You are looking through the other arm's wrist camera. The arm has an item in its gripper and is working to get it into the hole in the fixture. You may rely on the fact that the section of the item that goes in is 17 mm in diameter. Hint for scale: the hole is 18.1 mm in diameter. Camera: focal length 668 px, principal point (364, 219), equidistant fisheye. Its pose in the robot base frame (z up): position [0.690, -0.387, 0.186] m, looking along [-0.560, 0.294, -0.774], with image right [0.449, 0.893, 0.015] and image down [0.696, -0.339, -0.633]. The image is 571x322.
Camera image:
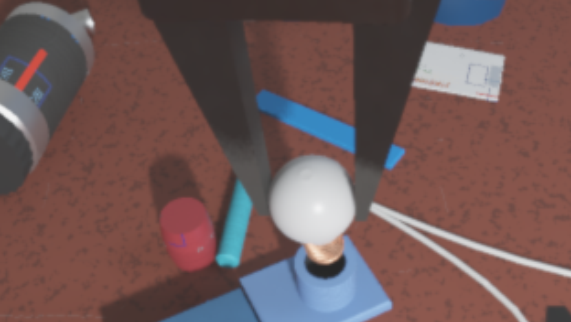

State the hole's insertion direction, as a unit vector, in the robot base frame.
[0.00, 0.00, -1.00]
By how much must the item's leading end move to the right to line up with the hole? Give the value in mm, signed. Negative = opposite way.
0
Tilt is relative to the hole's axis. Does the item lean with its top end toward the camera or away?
toward
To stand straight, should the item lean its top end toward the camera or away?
away
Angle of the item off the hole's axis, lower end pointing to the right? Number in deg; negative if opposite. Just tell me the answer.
6
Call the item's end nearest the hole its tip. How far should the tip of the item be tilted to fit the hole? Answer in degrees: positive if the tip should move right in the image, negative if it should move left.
-6°
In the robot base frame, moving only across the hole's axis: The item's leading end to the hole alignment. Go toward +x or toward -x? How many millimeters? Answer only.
1 mm +x
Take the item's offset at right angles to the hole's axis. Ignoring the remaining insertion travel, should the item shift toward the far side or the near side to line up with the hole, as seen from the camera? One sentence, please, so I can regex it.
It should shift toward the near side.
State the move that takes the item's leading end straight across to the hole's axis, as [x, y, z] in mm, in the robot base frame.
[1.4, -0.7, 0.0]
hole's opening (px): (325, 261)
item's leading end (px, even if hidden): (324, 245)
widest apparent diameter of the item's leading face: 37 px
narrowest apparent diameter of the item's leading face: 32 px
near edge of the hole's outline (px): (326, 279)
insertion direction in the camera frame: [-0.01, 0.63, 0.77]
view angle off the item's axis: 29 degrees
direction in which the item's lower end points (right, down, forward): [0.07, 0.50, 0.86]
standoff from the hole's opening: 9 mm
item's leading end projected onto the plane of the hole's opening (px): (325, 259)
